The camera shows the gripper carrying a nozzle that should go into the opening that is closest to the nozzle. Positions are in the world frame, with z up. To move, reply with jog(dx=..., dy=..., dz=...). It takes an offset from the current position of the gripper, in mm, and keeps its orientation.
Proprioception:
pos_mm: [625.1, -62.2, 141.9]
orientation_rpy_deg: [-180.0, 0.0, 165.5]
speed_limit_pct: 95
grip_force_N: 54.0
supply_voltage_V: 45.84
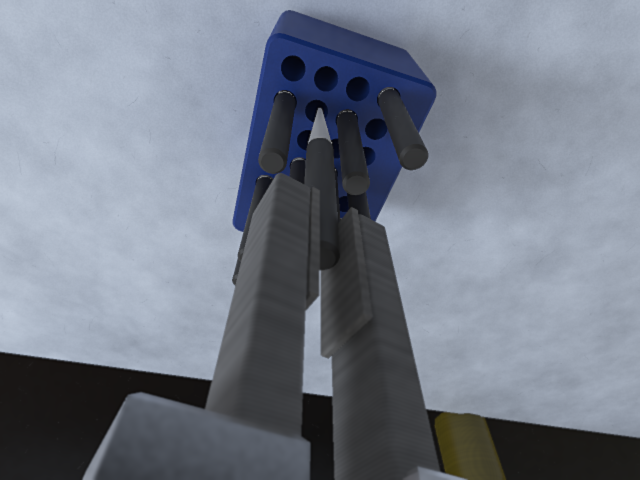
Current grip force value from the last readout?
54.0 N
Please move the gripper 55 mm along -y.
jog(dx=0.0, dy=-55.0, dz=0.0)
